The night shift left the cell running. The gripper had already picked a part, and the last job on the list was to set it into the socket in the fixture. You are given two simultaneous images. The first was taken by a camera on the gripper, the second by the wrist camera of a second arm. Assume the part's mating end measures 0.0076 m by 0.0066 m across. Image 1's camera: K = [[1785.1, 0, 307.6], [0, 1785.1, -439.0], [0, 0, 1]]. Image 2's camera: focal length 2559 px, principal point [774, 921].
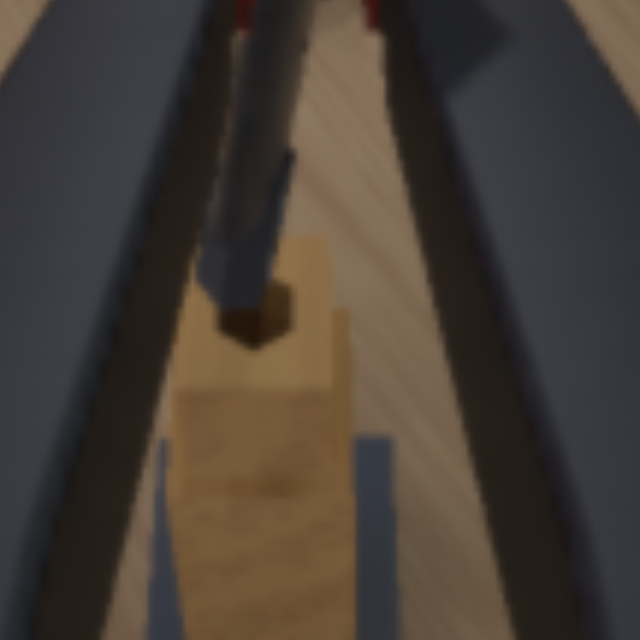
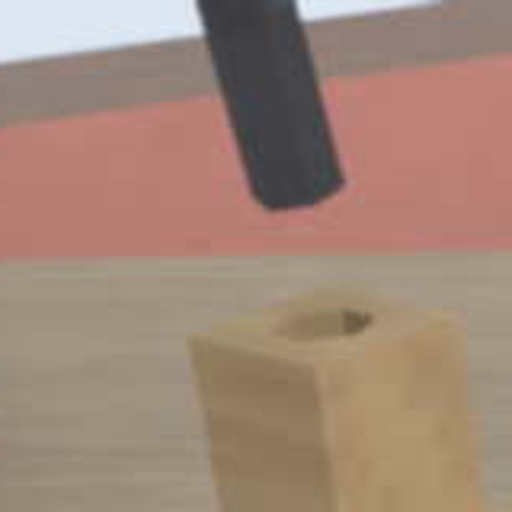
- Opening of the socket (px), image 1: [255, 309]
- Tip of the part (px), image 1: [233, 277]
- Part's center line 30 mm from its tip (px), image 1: [268, 77]
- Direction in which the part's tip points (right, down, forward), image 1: [-0.12, 0.80, 0.59]
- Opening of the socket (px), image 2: [323, 325]
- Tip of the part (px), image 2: [299, 194]
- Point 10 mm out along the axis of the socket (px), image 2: [302, 199]
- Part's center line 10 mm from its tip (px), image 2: [264, 68]
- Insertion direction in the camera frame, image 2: [0.07, 0.86, 0.50]
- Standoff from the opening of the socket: 10 mm
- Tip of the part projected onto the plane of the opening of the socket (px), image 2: [318, 315]
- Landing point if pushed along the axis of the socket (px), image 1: [238, 333]

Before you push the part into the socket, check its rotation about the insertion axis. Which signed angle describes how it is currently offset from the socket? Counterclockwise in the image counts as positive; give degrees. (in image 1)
-20°

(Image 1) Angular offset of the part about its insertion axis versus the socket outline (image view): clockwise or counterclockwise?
clockwise

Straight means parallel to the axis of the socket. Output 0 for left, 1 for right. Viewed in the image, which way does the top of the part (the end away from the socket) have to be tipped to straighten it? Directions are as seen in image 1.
0

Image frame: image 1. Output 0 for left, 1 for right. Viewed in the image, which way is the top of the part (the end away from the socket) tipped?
1

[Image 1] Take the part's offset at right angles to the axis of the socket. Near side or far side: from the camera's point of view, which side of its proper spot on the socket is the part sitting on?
Near side
